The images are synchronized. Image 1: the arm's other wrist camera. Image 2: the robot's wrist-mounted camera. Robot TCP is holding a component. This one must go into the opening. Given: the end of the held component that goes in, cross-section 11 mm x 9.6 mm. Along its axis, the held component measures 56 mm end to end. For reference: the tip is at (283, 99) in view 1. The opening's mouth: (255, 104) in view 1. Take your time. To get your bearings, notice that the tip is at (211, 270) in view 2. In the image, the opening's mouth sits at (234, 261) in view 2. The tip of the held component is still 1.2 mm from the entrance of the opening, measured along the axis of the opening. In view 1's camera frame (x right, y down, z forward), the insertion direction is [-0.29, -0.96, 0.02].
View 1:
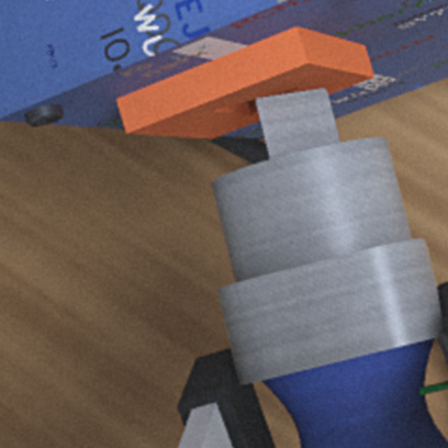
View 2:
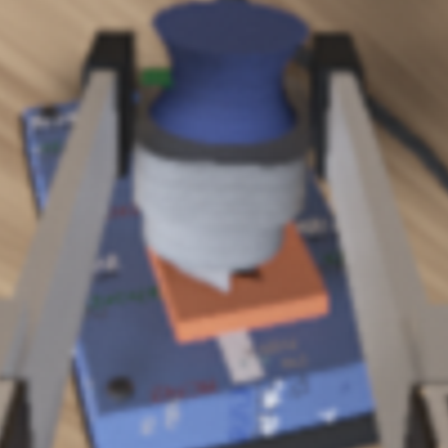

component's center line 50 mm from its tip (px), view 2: (228, 55)

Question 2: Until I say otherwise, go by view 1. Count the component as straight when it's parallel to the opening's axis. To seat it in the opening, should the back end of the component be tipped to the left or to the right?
right

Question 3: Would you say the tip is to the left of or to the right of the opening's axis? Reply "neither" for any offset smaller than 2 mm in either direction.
right

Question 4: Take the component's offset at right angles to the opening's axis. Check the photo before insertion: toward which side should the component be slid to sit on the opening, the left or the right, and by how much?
The left, 4.1 mm
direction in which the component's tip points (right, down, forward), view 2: [-0.06, 0.84, 0.54]

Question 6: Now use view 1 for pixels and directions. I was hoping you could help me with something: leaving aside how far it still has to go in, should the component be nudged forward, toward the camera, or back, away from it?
back

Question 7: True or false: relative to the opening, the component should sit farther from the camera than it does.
True
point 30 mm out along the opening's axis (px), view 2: (237, 139)

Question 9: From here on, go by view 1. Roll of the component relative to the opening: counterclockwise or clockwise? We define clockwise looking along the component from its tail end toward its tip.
clockwise
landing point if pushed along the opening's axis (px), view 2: (211, 275)
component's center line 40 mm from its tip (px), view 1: (350, 372)
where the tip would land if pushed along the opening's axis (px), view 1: (280, 90)
